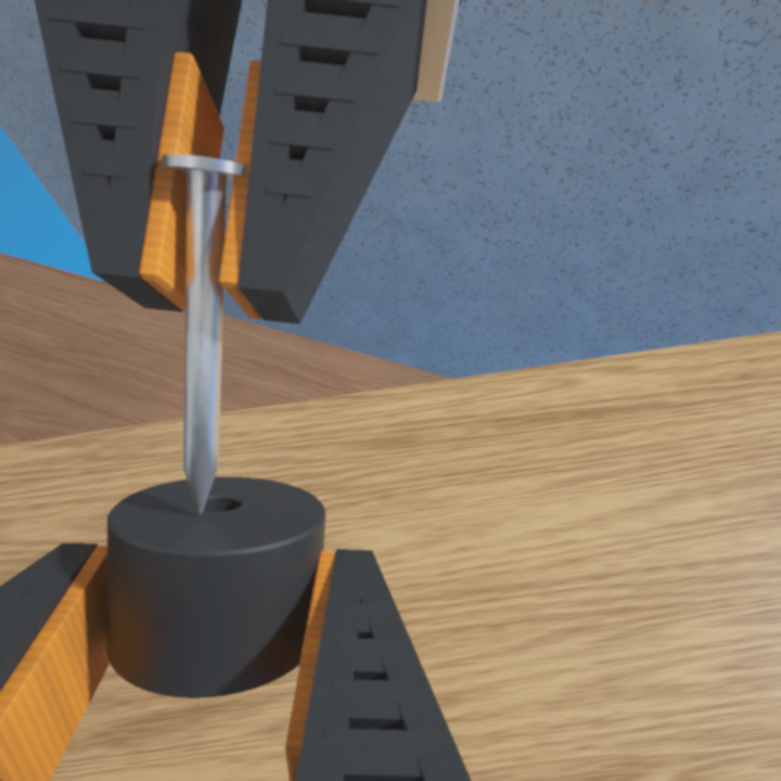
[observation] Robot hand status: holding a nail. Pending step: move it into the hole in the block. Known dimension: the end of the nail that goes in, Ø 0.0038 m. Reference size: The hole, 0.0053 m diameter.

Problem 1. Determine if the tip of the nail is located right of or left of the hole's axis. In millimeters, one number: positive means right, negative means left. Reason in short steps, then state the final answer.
Tip at (199, 512), hole at (219, 503)
Gap along the axis ≈ 0.5 mm
Pushed straight in, it lands at (199, 517)
Its miss has a component of 19.0 px left
Scale that way ≈ 8.82 px/mm
Offset = 19.0 / 8.82 = 2.2 mm
Final answer: -2.2

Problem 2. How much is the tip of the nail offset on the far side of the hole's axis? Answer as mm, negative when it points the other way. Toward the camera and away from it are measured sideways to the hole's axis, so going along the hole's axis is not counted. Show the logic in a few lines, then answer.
Tip at (199, 512), hole at (219, 503)
Gap along the axis ≈ 0.5 mm
Pushed straight in, it lands at (199, 517)
Its miss has a component of 13.4 px toward the camera
Scale that way ≈ 3.05 px/mm
Offset = 13.4 / 3.05 = 4.4 mm
Final answer: -4.4

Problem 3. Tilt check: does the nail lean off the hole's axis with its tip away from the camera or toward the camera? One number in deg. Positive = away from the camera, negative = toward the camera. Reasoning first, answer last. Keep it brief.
Tip at (199, 512)
30 mm back along its center line: (205, 244)
If it were straight, that would be at (206, 244)
The difference has a component of 2.0 px toward the camera
At about 0.72 px/mm, that's 2.0 / 0.72 = 2.8 mm
Its back end leans asin(2.8 / 30) = 5° that way, so its tip points away from the camera
Final answer: 5

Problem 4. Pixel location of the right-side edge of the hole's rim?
(241, 502)

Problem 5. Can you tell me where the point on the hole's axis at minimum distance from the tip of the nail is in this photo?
(219, 499)

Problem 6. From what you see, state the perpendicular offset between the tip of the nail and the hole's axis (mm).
4.9
